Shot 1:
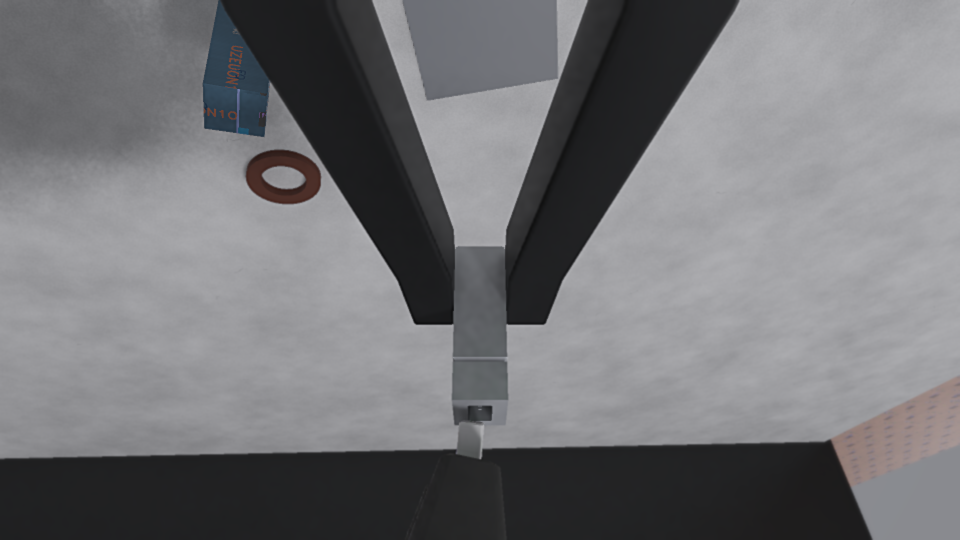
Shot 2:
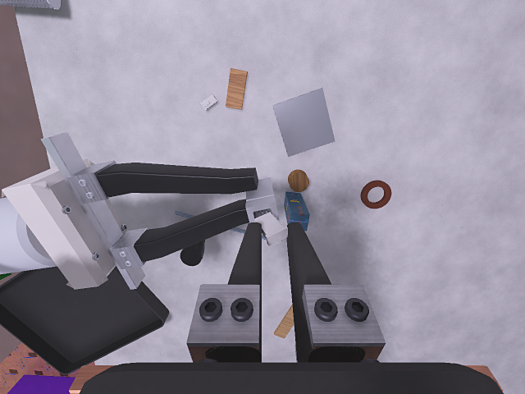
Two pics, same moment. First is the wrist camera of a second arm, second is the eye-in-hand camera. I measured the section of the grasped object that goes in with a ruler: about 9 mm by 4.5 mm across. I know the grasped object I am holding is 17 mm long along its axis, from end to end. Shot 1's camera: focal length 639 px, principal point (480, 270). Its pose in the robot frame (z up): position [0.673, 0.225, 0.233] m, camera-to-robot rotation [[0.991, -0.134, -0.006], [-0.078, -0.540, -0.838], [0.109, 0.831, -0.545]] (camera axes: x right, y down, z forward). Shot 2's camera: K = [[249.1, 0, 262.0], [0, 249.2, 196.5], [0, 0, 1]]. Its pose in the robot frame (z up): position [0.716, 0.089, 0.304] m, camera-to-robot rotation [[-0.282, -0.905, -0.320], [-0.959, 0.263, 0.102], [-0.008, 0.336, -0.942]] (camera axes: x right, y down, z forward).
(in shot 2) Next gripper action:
Tilt the grasped object's back end 21.0° to the left and 3.1° nearer to the camera, pivoting on its tip. Move the grasped object 1.5 mm nearer to the camera. Then slide it straight in.
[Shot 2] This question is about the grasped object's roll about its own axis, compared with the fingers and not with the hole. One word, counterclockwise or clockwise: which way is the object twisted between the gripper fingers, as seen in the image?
counterclockwise
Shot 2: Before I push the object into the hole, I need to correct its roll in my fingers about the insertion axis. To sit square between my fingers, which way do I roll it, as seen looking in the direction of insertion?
Clockwise
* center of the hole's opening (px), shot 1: (480, 413)
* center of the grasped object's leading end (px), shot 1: (472, 421)
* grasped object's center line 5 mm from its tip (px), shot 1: (469, 448)
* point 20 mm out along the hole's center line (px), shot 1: (480, 520)
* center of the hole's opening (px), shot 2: (262, 214)
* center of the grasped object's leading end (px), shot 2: (263, 218)
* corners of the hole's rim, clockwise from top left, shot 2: (252, 211), (270, 208), (272, 216), (254, 220)
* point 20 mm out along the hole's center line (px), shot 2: (264, 236)
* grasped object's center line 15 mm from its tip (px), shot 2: (276, 234)
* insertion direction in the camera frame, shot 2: [-0.05, -0.43, 0.90]
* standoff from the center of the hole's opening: 1.8 mm
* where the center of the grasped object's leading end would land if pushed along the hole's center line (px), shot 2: (262, 216)
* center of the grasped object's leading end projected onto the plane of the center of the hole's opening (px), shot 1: (472, 412)
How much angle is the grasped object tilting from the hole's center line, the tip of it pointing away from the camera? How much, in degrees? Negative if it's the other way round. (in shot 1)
-20.6
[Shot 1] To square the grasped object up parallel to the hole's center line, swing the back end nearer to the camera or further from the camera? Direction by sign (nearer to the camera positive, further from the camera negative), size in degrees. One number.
20.6
